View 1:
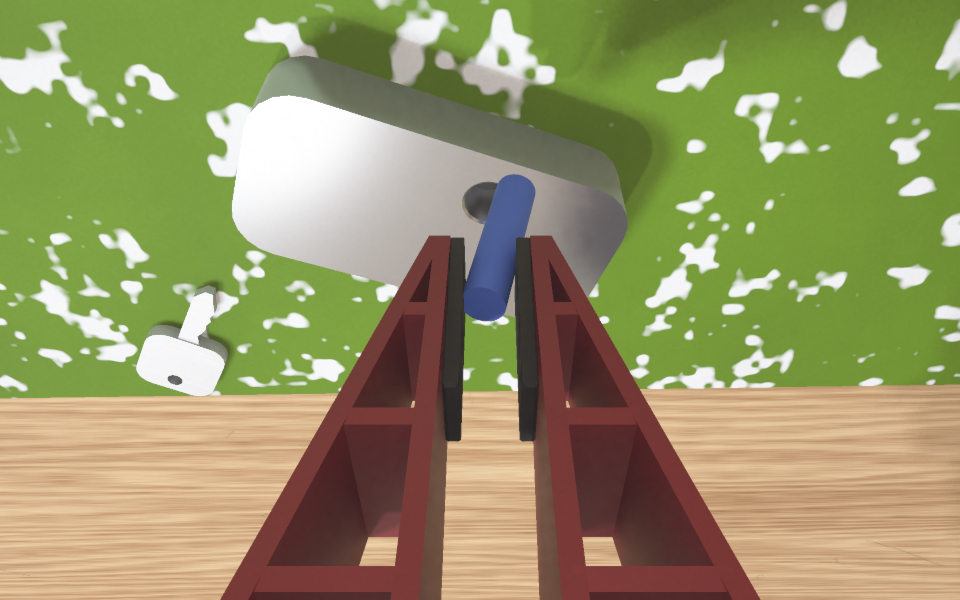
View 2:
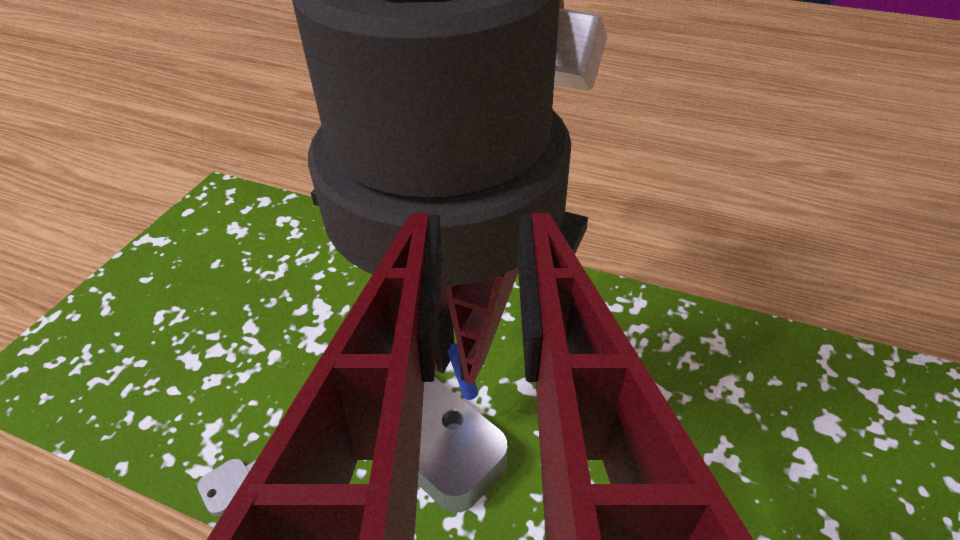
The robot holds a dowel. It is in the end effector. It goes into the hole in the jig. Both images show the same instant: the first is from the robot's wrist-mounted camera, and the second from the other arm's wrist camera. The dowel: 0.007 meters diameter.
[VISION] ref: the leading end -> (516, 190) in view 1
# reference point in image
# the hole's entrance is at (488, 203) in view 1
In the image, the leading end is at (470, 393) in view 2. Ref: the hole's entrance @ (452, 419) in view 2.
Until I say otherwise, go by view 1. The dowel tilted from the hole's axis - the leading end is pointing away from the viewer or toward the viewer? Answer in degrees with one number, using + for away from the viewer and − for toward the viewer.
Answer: 0
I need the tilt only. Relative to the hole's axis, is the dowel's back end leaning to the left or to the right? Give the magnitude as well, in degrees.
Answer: Left, 11 degrees
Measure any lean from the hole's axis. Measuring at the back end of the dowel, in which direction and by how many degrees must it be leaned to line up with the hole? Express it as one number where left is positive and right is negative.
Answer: -11°
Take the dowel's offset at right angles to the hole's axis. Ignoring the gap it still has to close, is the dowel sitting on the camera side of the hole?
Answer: Yes
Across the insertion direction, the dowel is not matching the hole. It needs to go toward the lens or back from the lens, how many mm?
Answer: Back from the lens, 9.6 mm.
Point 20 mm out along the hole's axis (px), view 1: (487, 270)
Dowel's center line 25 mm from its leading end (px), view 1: (489, 283)
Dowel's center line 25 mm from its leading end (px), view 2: (458, 357)
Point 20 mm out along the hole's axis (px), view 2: (449, 393)
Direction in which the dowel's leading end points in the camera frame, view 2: [0.20, 0.74, 0.65]
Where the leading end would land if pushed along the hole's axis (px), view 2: (471, 405)
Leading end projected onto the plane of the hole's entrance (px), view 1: (514, 161)
